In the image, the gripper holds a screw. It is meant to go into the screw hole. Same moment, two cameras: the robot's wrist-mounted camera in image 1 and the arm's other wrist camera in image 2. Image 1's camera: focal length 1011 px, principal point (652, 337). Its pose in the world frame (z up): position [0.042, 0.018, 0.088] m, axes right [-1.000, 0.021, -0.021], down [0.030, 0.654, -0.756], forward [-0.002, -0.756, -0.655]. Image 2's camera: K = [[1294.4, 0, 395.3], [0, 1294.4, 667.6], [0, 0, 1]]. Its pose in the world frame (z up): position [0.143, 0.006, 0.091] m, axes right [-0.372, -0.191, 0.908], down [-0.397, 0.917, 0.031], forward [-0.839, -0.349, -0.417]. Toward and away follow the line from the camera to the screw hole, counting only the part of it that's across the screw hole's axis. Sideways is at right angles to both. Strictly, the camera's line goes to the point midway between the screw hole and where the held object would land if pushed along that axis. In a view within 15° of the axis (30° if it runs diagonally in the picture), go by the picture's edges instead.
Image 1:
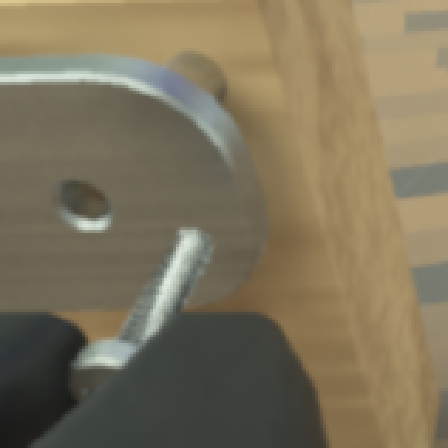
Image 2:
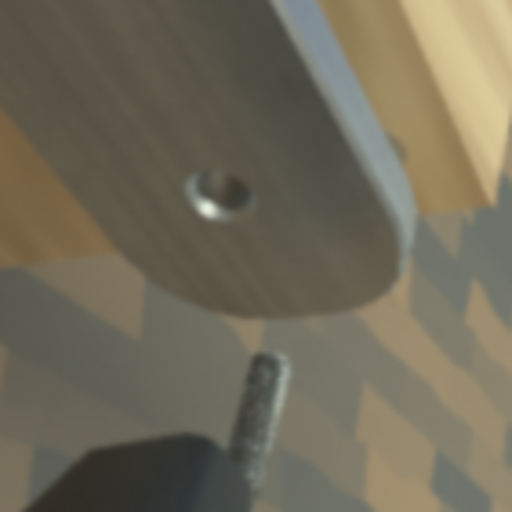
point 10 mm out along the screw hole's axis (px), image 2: (183, 320)
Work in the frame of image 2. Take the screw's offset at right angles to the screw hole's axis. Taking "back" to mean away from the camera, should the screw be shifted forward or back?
forward
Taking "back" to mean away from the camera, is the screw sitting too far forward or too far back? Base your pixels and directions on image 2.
too far back
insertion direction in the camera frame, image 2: [0.19, -0.92, 0.35]
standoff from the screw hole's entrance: 5.5 mm
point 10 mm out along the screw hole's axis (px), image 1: (27, 281)
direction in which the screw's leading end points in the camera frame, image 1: [-0.02, -0.65, 0.76]
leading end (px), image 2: (272, 362)
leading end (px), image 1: (194, 244)
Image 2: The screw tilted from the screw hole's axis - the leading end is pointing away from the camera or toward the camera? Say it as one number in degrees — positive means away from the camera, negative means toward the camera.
0
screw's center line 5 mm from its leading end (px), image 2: (256, 421)
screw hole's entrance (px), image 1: (82, 205)
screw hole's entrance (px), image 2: (221, 196)
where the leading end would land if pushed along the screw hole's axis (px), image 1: (216, 204)
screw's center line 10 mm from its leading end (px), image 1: (148, 329)
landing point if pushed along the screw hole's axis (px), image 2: (289, 299)
